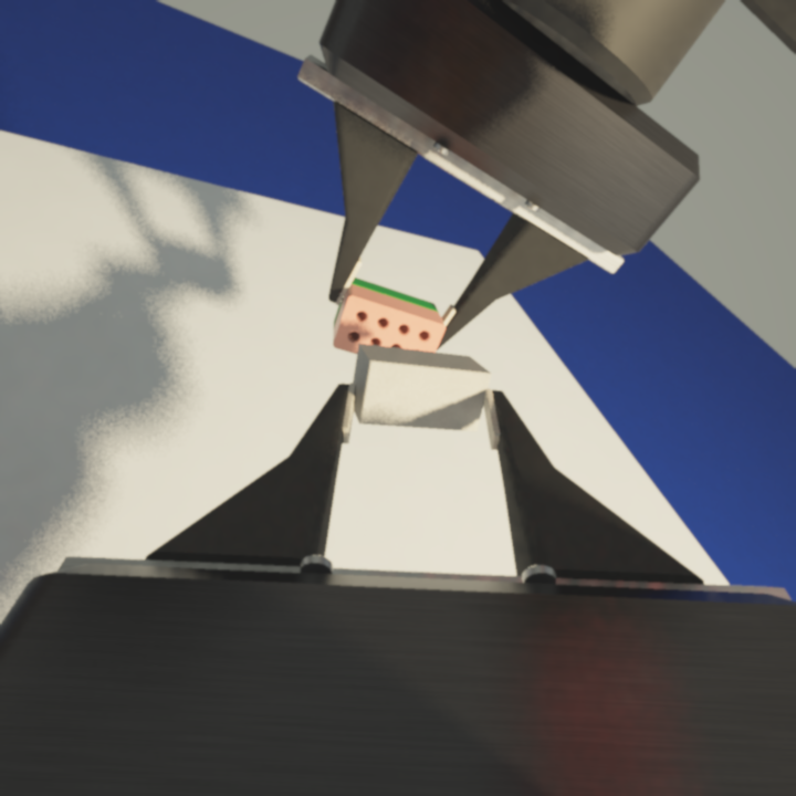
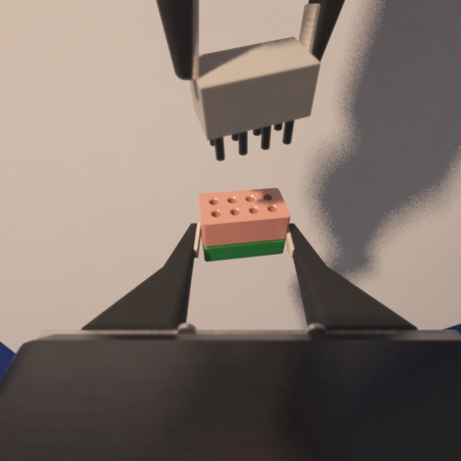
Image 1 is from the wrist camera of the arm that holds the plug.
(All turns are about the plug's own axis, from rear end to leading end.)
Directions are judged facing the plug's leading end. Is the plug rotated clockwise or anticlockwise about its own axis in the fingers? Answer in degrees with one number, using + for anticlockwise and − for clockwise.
8
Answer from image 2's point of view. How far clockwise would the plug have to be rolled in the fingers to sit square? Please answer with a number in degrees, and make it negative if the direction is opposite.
-8
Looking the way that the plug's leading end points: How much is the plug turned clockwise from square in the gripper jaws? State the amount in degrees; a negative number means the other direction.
8
